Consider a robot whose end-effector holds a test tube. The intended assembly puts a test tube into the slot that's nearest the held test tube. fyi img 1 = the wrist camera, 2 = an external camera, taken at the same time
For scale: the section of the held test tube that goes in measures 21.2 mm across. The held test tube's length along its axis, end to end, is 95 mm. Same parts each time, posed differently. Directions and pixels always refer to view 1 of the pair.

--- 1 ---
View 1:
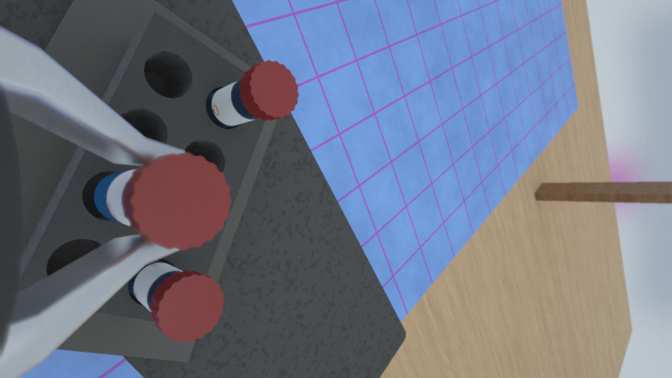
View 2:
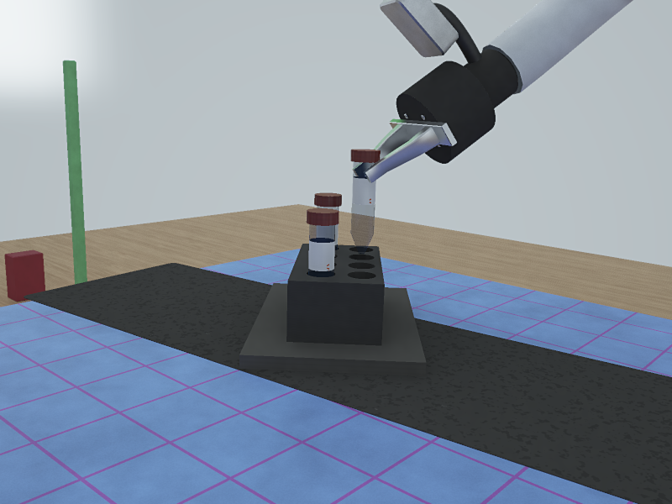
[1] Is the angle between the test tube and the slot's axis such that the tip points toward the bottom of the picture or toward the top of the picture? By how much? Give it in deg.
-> 0°
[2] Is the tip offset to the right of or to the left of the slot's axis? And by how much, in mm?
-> 0 mm
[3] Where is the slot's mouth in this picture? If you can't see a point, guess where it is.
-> (112, 195)
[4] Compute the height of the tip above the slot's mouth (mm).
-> 3 mm

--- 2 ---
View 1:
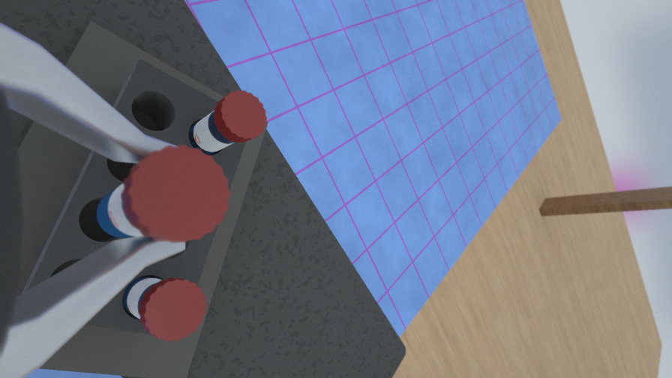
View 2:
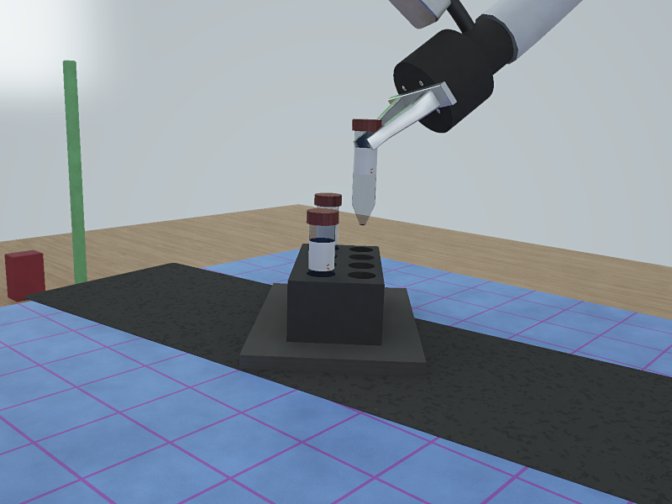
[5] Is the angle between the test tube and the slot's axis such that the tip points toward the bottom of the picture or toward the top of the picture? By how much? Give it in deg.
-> 0°
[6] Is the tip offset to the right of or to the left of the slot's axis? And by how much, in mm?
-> 0 mm
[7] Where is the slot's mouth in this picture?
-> (106, 219)
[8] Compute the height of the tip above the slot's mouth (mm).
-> 30 mm

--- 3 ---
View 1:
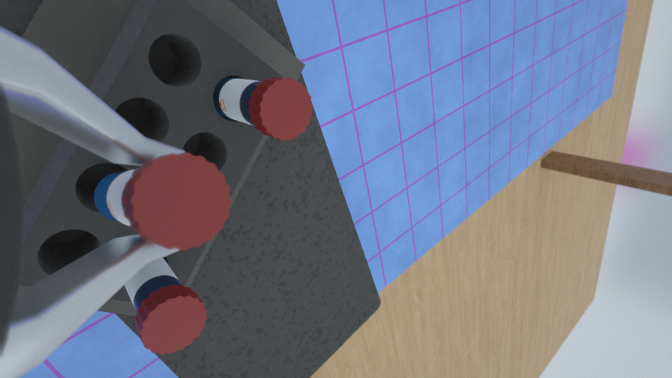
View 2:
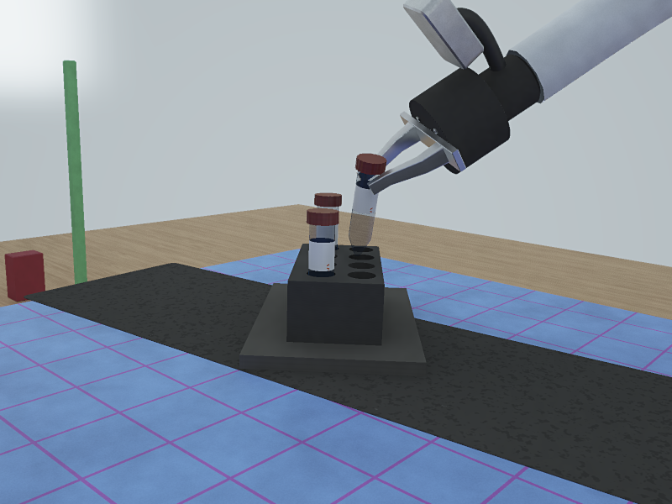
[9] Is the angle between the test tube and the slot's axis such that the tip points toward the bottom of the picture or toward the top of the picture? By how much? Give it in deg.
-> Down, 15°
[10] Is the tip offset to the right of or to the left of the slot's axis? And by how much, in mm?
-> Right, 2 mm
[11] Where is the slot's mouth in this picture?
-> (106, 188)
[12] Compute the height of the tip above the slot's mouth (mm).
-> 1 mm

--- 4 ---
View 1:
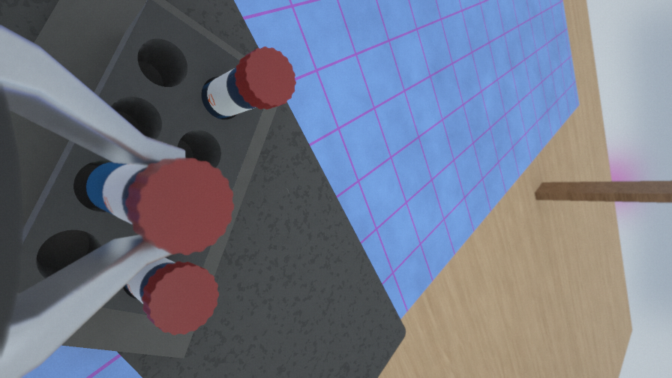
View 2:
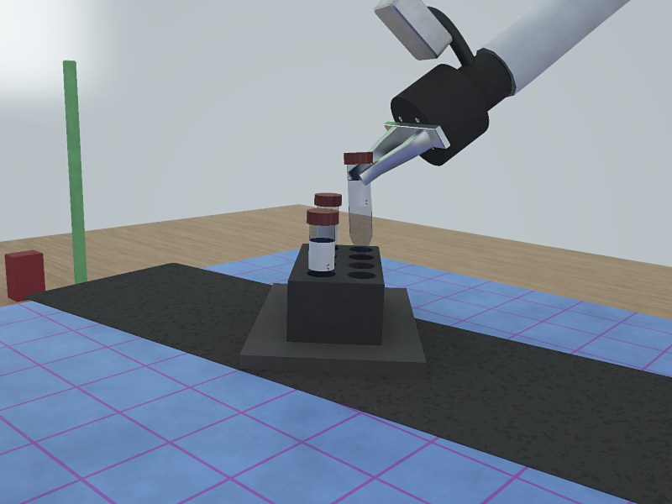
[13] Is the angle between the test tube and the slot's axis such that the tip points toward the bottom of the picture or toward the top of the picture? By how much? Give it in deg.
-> Up, 4°
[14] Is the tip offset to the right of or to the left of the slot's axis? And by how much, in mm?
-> 0 mm
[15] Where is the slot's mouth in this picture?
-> (105, 186)
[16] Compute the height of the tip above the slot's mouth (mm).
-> 1 mm

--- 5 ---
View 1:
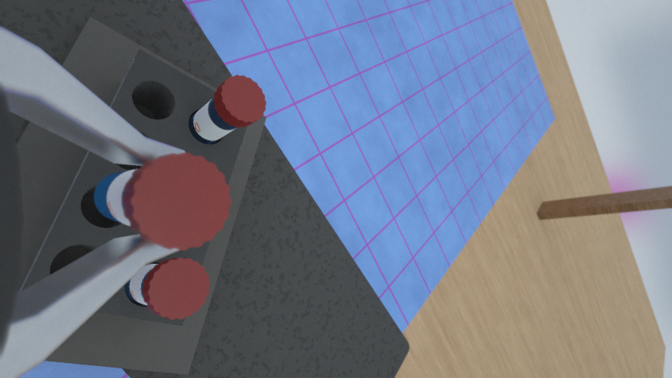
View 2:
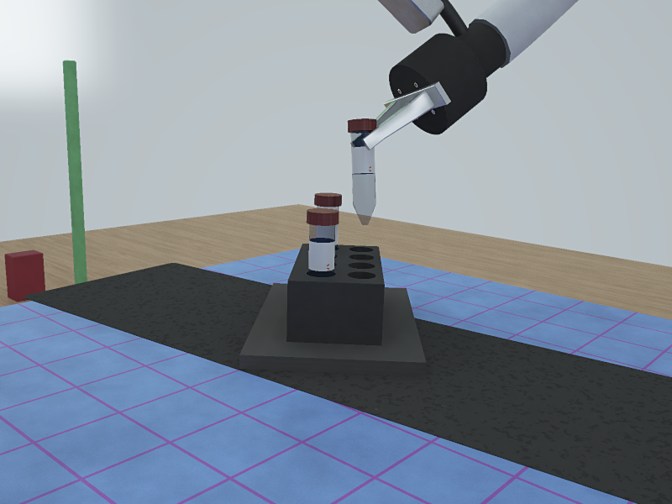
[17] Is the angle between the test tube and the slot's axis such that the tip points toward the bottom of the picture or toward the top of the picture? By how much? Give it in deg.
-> Up, 9°
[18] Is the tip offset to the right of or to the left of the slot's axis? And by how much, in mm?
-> Left, 2 mm
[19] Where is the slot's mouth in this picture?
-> (107, 205)
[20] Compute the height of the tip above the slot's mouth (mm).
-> 30 mm

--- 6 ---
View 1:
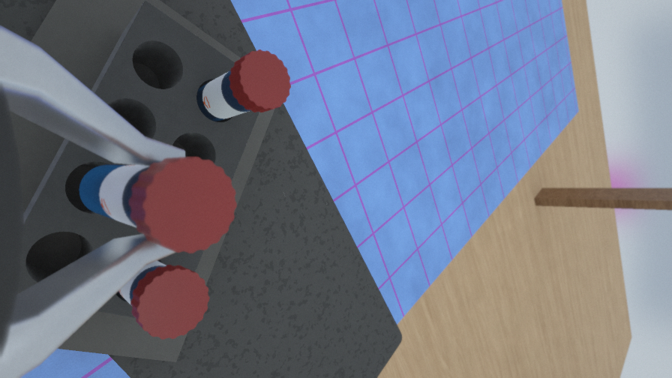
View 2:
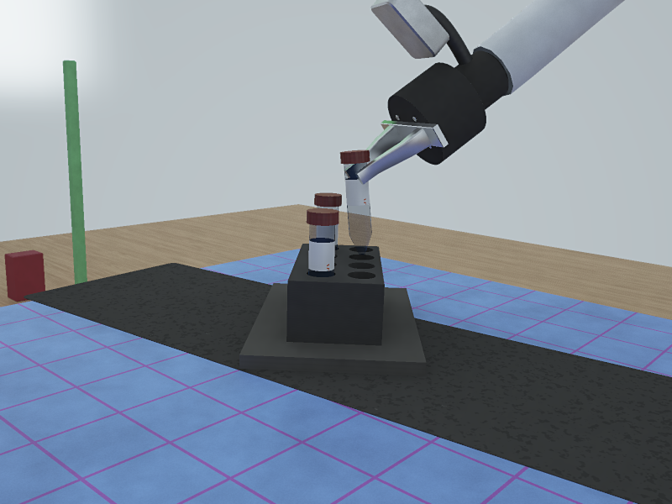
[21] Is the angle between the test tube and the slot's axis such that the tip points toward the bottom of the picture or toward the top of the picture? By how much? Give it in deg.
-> Up, 3°
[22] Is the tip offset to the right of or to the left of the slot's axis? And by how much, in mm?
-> Left, 1 mm
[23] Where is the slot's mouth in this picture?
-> (97, 187)
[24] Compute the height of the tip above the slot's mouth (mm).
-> 3 mm
